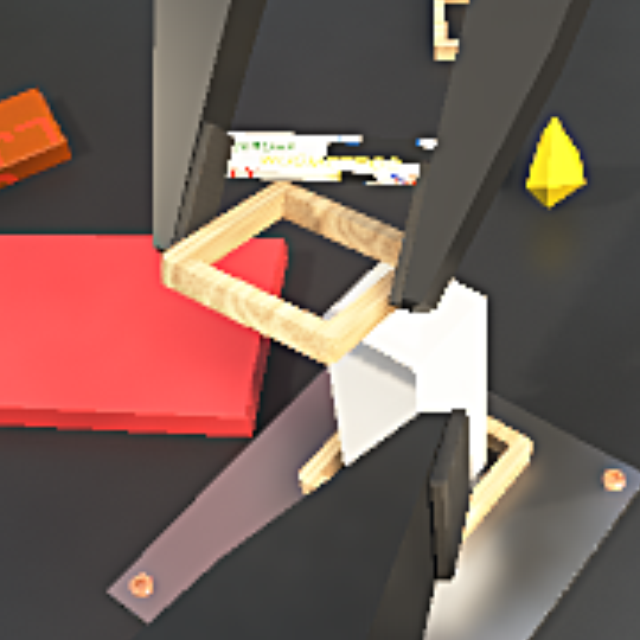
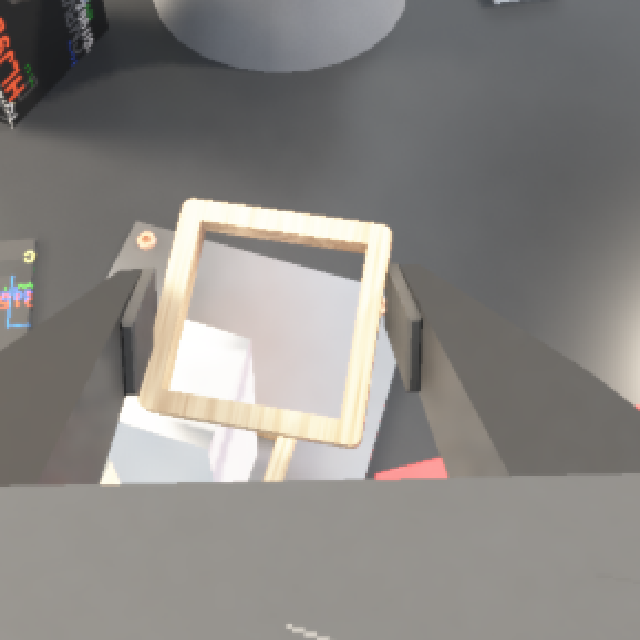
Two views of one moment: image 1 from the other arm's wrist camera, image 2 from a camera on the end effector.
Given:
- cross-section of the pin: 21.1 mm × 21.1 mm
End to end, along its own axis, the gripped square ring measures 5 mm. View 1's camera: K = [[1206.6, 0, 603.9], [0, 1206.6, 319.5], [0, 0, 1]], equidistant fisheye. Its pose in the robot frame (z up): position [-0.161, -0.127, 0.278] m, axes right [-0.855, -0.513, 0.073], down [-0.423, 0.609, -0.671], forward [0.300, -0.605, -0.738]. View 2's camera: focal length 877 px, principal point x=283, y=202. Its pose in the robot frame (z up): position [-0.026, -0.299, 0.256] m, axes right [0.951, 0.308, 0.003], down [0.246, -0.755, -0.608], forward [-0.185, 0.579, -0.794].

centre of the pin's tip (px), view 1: x=403, y=307
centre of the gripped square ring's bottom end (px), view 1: x=301, y=278
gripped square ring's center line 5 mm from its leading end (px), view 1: x=304, y=254
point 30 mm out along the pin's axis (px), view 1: x=395, y=181
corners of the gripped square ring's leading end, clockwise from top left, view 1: x=157, y=282, x=277, y=203, x=438, y=274, x=331, y=368
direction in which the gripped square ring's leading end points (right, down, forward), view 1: [-0.23, 0.81, 0.54]
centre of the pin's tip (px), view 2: x=172, y=374
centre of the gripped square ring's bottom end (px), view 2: x=270, y=322
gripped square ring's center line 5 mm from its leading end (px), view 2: x=267, y=315
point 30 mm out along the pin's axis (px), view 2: x=152, y=280
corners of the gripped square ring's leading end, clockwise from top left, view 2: x=190, y=209, x=392, y=237, x=360, y=451, x=142, y=412
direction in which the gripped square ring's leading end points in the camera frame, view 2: [0.10, 0.37, 0.92]
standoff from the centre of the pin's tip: 8.0 mm
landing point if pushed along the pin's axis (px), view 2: x=270, y=345
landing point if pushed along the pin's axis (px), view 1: x=306, y=309

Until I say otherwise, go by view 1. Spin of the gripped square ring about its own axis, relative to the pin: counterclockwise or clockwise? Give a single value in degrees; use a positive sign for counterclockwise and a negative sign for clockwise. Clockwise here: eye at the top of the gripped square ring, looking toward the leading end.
6.7

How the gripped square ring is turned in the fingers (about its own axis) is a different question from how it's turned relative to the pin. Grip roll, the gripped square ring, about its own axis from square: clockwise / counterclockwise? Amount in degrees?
clockwise, 11.7°

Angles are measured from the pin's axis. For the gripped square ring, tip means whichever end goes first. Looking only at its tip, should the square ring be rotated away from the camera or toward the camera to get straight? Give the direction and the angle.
Away from the camera, 11.3°

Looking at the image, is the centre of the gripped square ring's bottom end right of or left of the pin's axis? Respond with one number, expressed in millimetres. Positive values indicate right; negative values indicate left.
-17.6

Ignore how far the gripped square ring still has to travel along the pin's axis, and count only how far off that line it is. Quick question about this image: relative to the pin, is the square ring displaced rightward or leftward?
It's displaced leftward.

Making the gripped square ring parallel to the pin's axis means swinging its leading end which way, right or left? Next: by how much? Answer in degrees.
right, 12.0°
